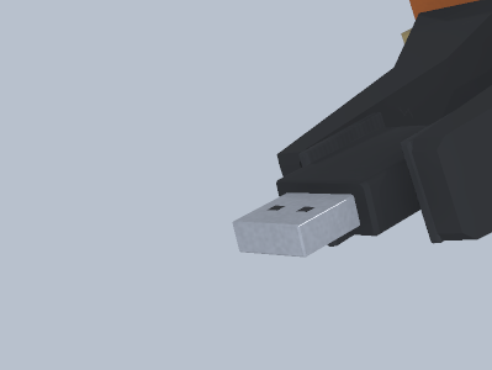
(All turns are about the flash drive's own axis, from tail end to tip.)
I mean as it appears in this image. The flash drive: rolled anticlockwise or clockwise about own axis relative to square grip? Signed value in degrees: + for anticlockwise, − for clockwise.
-4.8

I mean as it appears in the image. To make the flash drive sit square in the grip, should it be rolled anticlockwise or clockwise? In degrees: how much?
anticlockwise, 4.8 deg
